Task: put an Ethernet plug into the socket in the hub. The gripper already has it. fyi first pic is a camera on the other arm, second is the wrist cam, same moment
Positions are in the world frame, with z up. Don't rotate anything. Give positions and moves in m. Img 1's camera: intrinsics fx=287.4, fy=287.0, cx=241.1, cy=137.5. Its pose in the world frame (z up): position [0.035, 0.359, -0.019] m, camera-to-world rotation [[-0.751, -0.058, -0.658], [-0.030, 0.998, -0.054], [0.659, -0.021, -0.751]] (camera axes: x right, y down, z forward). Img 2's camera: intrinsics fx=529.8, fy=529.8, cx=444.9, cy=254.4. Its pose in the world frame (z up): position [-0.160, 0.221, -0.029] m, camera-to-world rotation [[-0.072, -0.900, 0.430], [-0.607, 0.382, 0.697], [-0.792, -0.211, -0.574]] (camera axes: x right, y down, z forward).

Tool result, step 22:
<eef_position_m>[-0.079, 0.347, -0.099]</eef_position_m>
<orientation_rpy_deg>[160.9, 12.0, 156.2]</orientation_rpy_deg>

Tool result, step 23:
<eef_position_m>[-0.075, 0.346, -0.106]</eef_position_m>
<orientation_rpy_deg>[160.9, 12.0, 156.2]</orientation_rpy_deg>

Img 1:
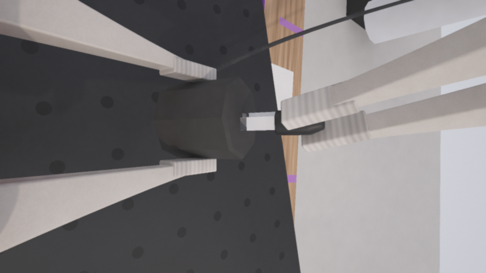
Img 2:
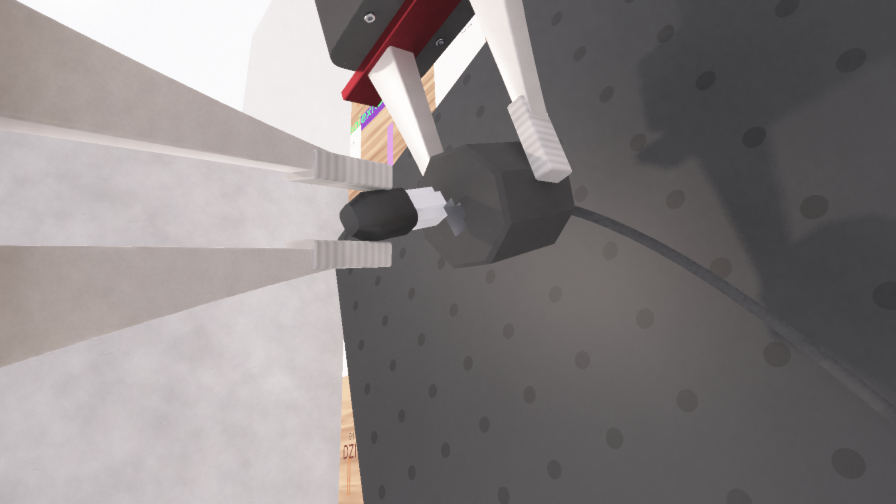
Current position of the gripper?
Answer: [-0.075, 0.346, -0.106]
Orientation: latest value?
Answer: [160.9, 12.0, 156.2]
